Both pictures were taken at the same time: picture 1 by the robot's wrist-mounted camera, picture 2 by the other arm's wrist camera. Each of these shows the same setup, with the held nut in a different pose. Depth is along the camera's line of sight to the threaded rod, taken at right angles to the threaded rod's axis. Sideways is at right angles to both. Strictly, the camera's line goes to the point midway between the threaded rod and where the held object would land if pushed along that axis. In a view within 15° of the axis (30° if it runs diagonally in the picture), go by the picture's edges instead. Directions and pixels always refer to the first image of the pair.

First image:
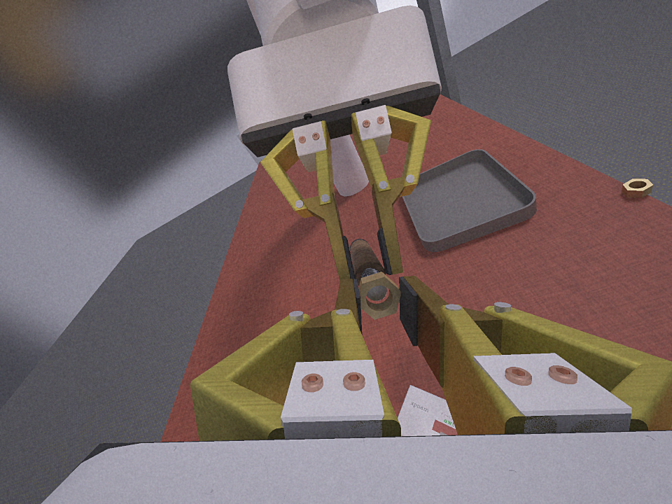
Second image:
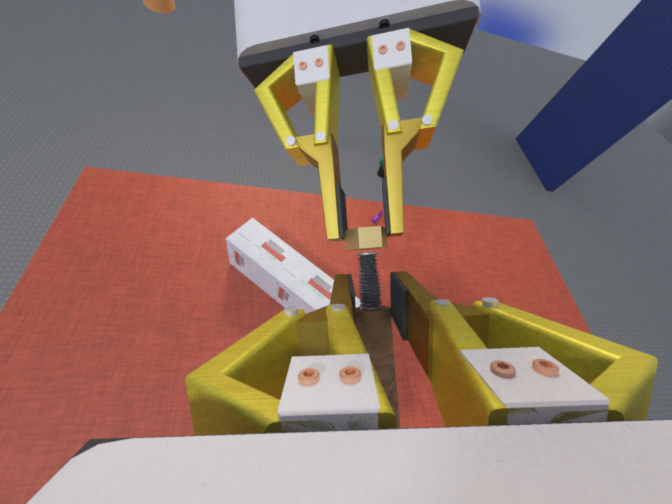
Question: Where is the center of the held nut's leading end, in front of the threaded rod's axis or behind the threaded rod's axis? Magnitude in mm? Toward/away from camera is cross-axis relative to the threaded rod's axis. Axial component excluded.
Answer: In front, 0.1 mm
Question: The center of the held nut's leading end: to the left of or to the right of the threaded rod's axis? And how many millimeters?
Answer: Right, 0.1 mm
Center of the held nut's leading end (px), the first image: (376,291)
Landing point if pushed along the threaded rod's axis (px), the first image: (376,290)
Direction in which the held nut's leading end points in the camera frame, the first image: [0.03, -0.18, 0.98]

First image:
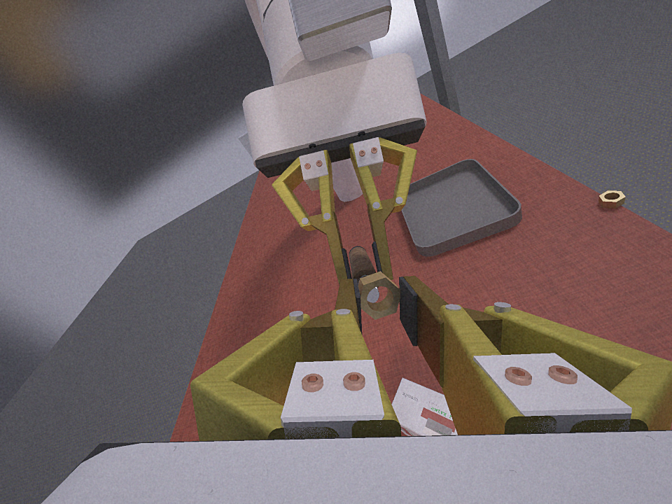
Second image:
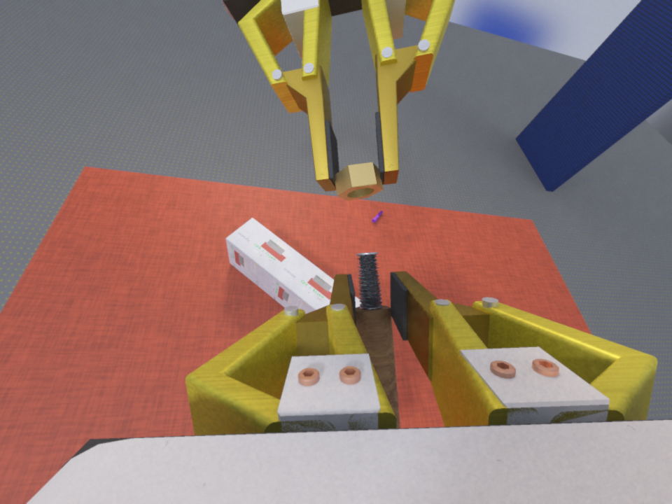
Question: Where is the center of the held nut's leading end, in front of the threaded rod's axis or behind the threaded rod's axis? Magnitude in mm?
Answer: In front, 11.4 mm
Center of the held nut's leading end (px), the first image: (375,291)
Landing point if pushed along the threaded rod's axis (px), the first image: (369,276)
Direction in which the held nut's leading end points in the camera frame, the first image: [-0.08, -0.23, 0.97]

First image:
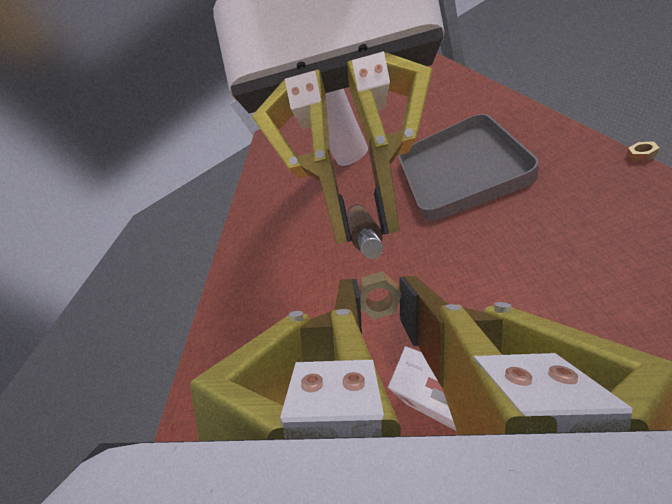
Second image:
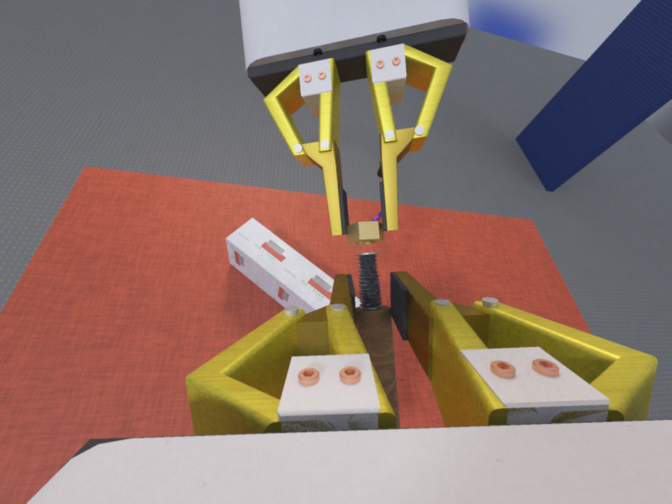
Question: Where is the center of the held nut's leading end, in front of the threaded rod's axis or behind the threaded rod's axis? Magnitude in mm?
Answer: Behind, 19.7 mm
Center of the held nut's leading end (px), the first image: (376,290)
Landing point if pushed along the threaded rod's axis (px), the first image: (375,285)
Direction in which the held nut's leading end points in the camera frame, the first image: [0.02, -0.35, 0.94]

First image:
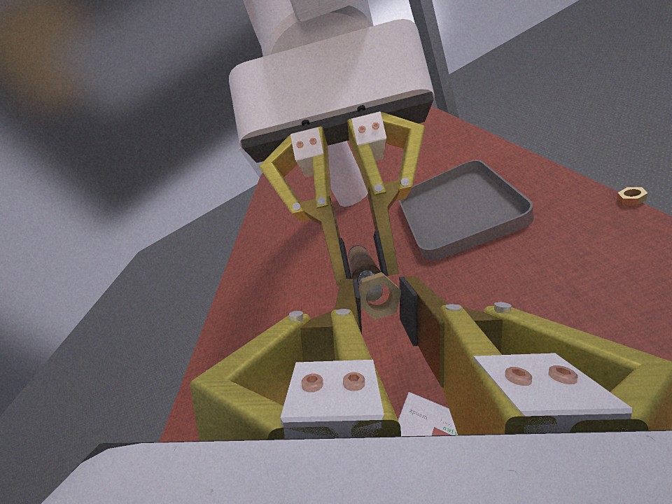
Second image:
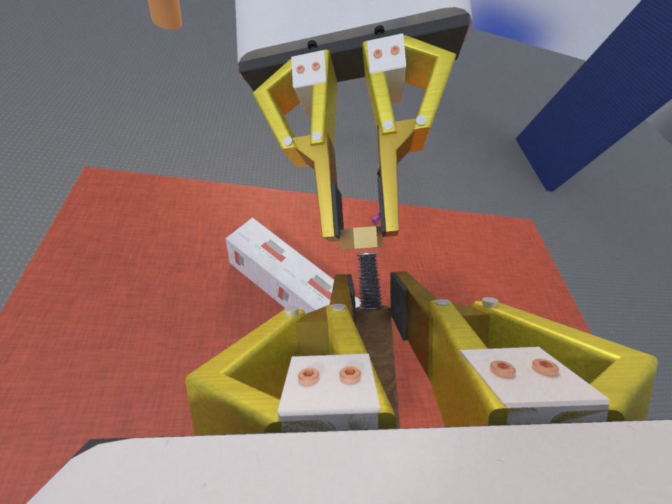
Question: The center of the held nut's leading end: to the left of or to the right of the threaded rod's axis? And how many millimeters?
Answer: Right, 2.1 mm
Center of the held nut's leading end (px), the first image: (376,292)
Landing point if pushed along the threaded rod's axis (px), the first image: (376,291)
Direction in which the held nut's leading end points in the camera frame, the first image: [0.04, -0.09, 1.00]

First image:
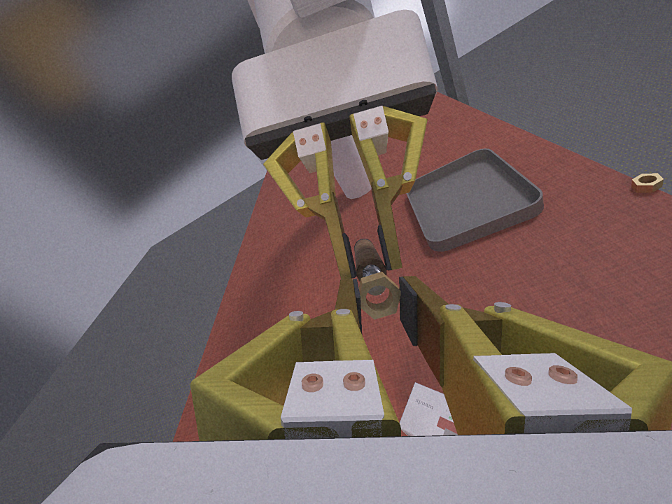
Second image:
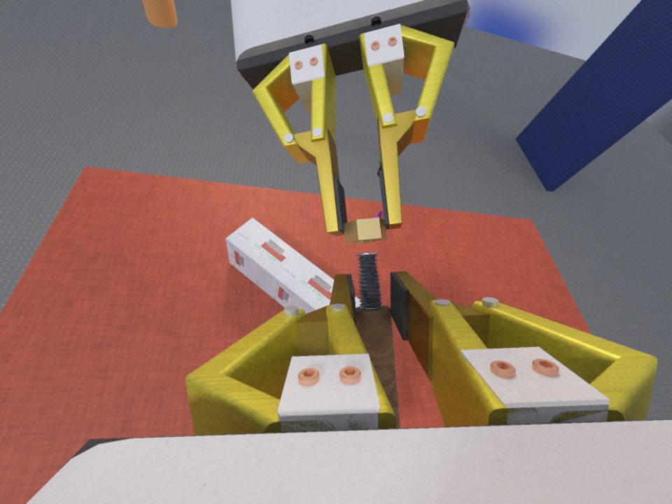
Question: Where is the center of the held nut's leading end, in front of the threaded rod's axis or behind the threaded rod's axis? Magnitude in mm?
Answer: Behind, 1.5 mm
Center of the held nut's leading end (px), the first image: (376,291)
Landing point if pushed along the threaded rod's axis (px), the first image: (375,288)
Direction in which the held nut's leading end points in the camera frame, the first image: [0.03, -0.18, 0.98]
